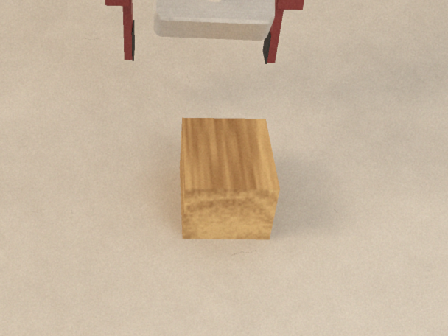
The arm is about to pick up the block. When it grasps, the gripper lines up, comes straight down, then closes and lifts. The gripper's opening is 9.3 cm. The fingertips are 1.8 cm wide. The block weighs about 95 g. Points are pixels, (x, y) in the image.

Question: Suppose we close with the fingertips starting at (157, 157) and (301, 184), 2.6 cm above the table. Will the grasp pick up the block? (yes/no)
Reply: yes
